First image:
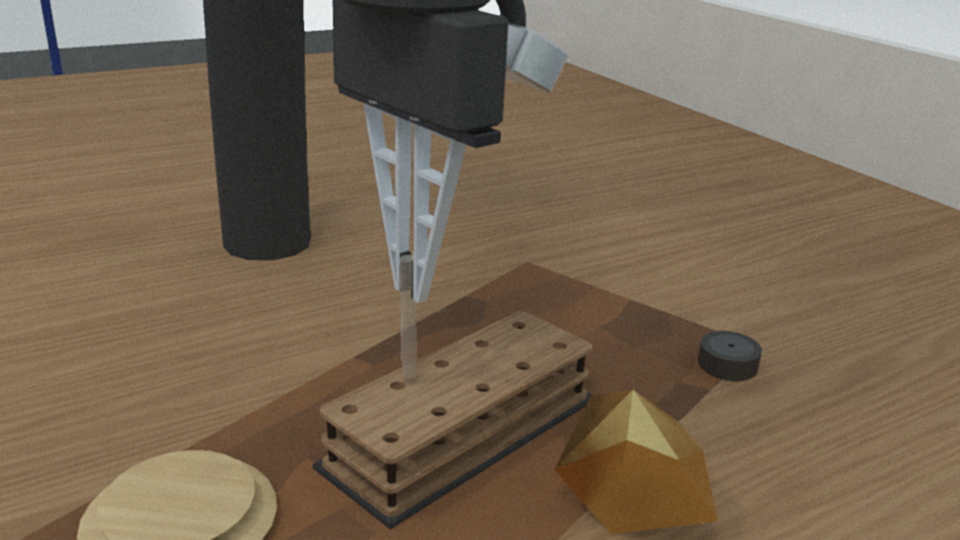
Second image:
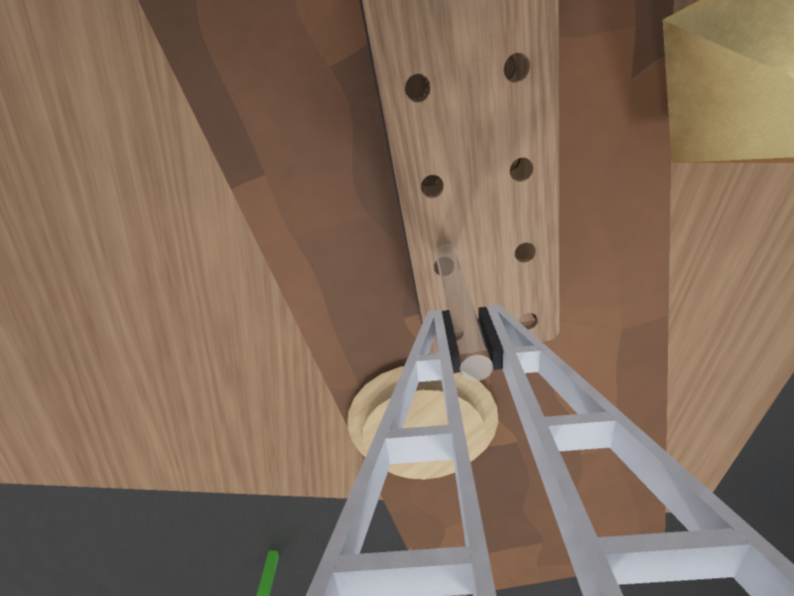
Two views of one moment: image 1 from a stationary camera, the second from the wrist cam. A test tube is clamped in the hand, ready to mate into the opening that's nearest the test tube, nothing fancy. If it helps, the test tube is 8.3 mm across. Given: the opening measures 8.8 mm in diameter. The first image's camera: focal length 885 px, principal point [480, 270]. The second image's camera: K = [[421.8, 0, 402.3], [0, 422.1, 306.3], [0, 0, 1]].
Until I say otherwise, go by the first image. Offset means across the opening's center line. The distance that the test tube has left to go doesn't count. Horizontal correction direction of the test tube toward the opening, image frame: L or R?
L
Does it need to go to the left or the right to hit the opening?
left
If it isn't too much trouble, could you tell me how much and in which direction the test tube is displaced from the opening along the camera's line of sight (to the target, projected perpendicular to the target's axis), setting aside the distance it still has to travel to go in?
4 mm away from the camera
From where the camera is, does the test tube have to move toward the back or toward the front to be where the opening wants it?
front
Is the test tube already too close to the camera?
No
